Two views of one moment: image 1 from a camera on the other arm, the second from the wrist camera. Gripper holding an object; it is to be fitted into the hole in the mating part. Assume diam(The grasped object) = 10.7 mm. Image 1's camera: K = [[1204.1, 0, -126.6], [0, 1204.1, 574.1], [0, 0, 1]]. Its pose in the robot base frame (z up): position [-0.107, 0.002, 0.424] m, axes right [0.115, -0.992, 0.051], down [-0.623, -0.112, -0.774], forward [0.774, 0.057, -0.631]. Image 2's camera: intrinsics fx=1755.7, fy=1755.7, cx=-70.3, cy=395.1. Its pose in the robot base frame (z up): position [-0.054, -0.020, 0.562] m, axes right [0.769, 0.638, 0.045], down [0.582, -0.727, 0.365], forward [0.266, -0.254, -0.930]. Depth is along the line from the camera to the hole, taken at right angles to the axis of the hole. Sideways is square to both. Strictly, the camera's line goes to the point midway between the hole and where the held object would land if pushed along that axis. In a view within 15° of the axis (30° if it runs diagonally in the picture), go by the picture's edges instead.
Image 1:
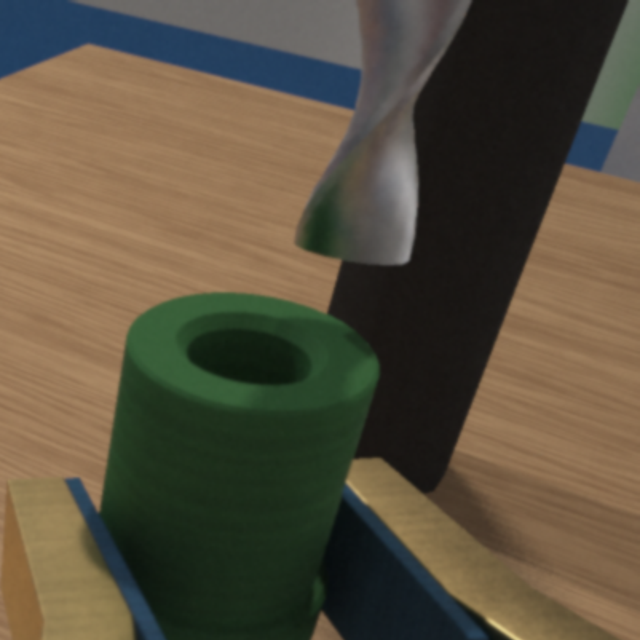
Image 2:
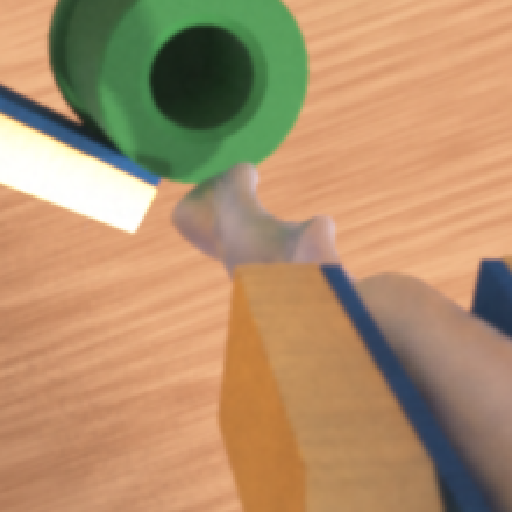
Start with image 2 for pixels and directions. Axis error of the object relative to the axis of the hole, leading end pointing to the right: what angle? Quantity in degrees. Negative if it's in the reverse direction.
-1.6
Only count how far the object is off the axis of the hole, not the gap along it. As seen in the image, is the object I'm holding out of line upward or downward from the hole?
downward
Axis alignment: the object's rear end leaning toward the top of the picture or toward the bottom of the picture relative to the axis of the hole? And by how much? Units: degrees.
up, 1.0°
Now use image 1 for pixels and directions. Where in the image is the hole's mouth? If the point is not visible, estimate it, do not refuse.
(251, 346)
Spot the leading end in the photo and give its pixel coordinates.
(350, 251)
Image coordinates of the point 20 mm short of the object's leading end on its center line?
(402, 32)
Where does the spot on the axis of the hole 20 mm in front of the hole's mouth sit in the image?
(299, 138)
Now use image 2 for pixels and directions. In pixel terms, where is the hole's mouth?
(204, 79)
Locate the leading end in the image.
(214, 198)
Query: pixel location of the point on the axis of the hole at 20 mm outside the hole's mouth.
(246, 110)
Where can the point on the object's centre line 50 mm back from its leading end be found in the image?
(362, 319)
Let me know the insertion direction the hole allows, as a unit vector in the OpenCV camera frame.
[-0.06, -0.32, 0.94]
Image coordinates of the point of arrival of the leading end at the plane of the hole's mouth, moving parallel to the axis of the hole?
(201, 185)
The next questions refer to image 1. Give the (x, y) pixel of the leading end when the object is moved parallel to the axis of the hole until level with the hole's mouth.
(333, 314)
